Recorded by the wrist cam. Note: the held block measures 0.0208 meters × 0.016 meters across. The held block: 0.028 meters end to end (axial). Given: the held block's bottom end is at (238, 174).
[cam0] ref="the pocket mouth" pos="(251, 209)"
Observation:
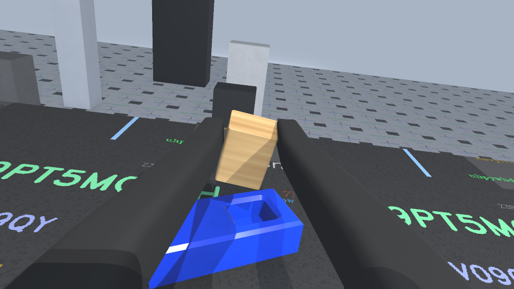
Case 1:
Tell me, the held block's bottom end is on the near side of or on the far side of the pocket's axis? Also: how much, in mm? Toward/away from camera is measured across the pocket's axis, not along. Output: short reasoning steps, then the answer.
Bottom at (238, 174), pocket at (251, 209)
Gap along the axis ≈ 22.0 mm
Pushed straight in, it lands at (234, 212)
Its miss has a component of 5.4 px to the near side
Scale that way ≈ 1.2 px/mm
Offset = 5.4 / 1.2 = 4.5 mm
So: near side, 4.5 mm

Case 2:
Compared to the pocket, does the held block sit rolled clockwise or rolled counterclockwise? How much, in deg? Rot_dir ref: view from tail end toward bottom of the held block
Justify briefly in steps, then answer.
Across its bottom, its midline runs from (216, 169) to (260, 178)
Matched to the pocket, that would run from (217, 175) to (258, 172)
So it's rolled about 24° clockwise
So: clockwise, 24°

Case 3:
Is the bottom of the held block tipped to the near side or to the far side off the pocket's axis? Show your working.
Bottom at (238, 174)
20 mm back along its center line: (249, 139)
If it were straight, that would be at (242, 134)
The difference has a component of 3.0 px to the near side
At about 0.9 px/mm, that's 3.0 / 0.9 = 3.3 mm
Its tail end leans asin(3.3 / 20) = 9° that way, so its bottom points to the far side
So: far side

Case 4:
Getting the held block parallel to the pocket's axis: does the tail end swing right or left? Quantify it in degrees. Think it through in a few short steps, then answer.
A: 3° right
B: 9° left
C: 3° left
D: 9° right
Bottom at (238, 174)
20 mm back along its center line: (249, 139)
If it were straight, that would be at (242, 134)
The difference has a component of 7.3 px right
At about 2.28 px/mm, that's 7.3 / 2.28 = 3.2 mm
Its tail end leans asin(3.2 / 20) = 9° that way, so its bottom points left
So: B
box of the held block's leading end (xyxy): [214, 158, 260, 190]
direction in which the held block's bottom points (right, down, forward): [-0.27, 0.79, 0.55]
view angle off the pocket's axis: 54°
